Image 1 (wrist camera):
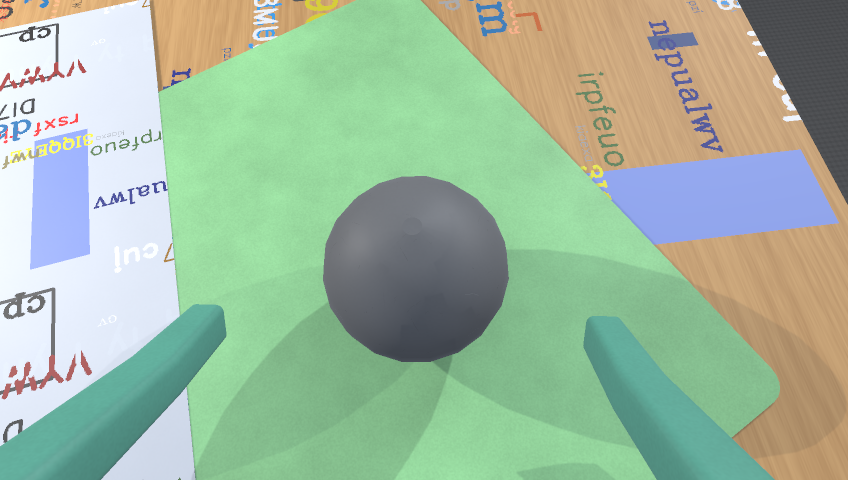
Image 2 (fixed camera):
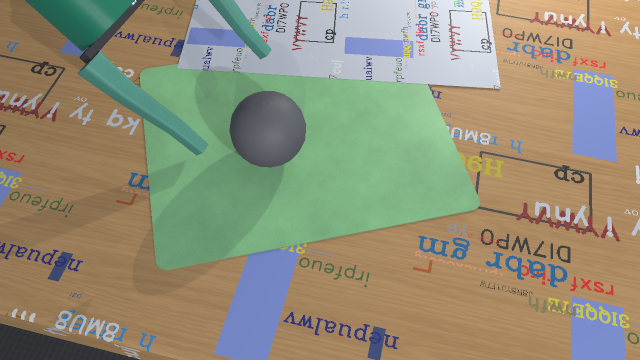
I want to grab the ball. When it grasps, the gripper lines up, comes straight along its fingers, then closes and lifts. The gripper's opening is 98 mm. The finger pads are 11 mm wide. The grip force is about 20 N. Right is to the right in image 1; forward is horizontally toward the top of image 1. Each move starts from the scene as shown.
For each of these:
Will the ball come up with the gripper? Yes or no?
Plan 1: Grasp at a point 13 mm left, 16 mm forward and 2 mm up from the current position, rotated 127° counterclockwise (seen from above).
No
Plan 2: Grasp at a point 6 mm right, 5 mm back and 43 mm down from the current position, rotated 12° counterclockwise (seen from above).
No
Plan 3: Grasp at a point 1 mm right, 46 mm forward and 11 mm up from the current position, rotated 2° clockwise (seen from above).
No
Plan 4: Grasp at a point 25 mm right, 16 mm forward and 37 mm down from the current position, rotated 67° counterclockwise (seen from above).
No
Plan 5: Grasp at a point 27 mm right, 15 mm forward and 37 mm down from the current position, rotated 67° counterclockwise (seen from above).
No
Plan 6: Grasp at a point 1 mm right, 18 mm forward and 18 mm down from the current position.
Yes
